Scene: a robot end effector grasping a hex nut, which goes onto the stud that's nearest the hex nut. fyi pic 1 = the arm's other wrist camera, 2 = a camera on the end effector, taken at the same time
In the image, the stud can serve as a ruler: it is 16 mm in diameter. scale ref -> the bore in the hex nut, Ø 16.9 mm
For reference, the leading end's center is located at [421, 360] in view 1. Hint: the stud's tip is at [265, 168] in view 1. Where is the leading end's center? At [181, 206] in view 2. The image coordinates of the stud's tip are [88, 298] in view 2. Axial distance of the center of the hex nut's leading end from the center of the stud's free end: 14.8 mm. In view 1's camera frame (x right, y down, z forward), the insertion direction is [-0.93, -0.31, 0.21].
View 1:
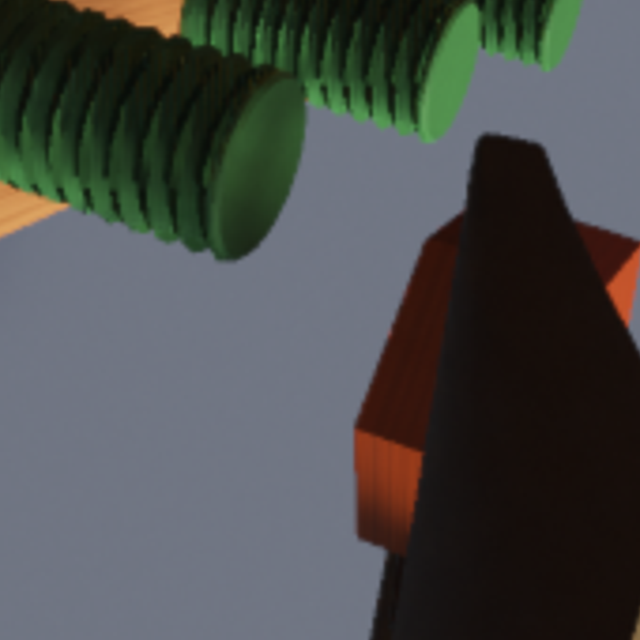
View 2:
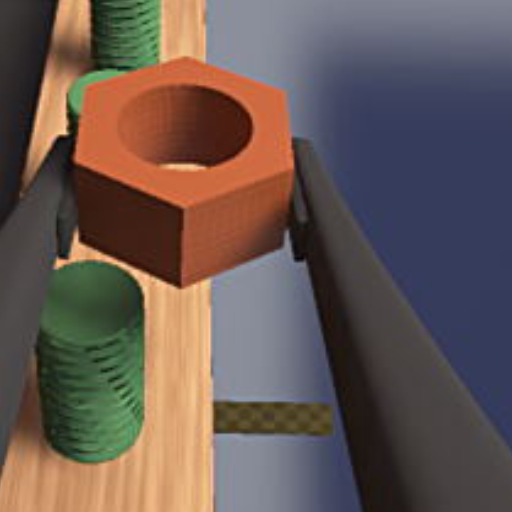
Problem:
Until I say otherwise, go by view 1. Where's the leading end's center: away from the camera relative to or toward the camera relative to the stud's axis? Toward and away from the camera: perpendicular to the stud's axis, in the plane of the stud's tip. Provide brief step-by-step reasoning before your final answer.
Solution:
View 1: leading end at [421, 360], stud at [265, 168]
View 2: leading end at [181, 206], stud at [88, 298]
Let g be the gap along the axis, d the offset away from view 1's camera, and s the offset downward in view 1
s ≈ 10.3 mm
In view 1 it looks 16.4 mm out along the axis: 0.94 g + 0.35 d - 0.02 s = 16.4
In view 2 it looks 12.7 mm across the axis (right is positive): 0.48 d + 0.88 s = 12.7
Solving: g = 14.8 mm, d = 7.6 mm
So: away
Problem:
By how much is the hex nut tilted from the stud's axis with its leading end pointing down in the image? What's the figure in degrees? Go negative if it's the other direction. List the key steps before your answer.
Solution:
Leading end at [421, 360]
10 mm back along its center line: [538, 401]
If it were straight, that would be at [538, 401]
The difference has a component of 0.0 px down in the image
At about 12.78 px/mm, that's 0.0 / 12.78 = 0.0 mm
Its rear end leans asin(0.0 / 10) = 0° that way
So: 0
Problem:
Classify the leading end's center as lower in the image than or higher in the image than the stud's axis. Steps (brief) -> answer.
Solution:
Leading end at [421, 360], stud at [265, 168]
Gap along the axis ≈ 14.8 mm
Pushed straight on, it lands at [253, 302]
Its miss has a component of 130.1 px down in the image
Scale that way ≈ 12.61 px/mm
Offset = 130.1 / 12.61 = 10.3 mm
So: lower
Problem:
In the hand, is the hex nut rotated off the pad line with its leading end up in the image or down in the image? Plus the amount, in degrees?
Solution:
Unclear from this view: somewhere between 44° up and 23° down. I'd look again from closer, or from another side.
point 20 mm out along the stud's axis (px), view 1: [506, 248]
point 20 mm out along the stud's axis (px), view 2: [83, 190]
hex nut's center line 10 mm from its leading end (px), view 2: [184, 147]
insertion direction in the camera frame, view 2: [-0.04, 0.79, 0.61]
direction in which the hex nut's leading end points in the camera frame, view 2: [-0.04, 0.79, 0.61]
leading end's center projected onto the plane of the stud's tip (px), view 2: [178, 283]
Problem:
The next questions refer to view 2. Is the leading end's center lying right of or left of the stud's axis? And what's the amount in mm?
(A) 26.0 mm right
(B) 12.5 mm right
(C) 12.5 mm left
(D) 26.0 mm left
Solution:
B
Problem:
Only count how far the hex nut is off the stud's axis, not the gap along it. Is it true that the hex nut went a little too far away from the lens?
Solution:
Yes
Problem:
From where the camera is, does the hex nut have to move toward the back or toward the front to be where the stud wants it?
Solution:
front
